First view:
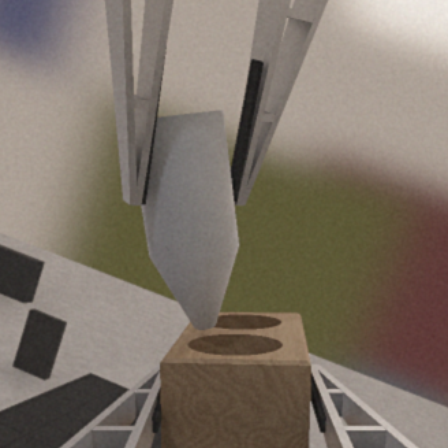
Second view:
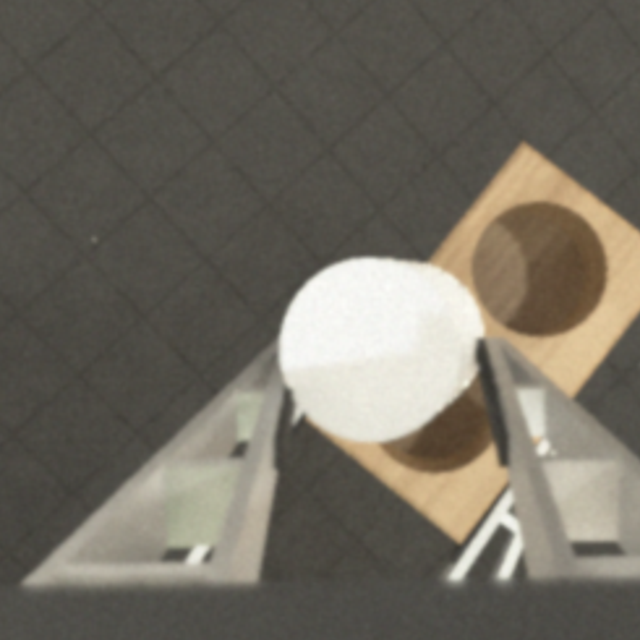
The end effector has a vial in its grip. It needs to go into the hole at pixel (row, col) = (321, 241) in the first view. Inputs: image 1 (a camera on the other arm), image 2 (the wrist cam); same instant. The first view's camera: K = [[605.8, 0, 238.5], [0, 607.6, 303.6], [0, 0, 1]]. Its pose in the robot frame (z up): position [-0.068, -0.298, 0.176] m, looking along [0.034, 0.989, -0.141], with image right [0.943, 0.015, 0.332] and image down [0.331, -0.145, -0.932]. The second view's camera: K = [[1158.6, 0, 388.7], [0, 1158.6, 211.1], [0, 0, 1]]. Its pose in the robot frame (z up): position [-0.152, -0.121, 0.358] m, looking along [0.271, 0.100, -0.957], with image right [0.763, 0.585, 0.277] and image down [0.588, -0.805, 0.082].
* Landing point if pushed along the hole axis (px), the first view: [204, 335]
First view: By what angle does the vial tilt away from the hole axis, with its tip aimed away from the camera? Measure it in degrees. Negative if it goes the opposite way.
8
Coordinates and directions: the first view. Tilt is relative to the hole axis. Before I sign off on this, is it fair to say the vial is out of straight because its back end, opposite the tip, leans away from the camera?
No
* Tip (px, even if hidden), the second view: [427, 331]
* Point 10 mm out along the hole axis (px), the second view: [546, 266]
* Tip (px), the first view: [204, 326]
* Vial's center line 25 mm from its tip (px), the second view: [408, 337]
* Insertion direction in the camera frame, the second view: [0.00, 0.10, 0.99]
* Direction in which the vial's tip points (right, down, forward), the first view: [0.11, 0.95, 0.29]
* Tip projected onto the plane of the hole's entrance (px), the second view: [427, 331]
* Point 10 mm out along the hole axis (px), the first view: [242, 293]
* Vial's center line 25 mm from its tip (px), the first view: [194, 247]
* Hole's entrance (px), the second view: [539, 269]
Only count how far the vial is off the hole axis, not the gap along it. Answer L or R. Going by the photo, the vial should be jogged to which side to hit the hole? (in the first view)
R
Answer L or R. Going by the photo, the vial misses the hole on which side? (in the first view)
L
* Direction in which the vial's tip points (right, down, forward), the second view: [0.17, 0.06, 0.98]
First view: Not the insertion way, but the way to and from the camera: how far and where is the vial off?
23.3 mm too close to the camera
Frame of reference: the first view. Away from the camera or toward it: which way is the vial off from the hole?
toward
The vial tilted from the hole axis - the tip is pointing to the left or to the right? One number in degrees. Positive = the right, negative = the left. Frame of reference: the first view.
7
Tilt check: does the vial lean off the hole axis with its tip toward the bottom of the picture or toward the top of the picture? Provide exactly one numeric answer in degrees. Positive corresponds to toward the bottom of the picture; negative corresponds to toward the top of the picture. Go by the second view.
-2
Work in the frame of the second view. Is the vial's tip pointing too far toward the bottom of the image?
No
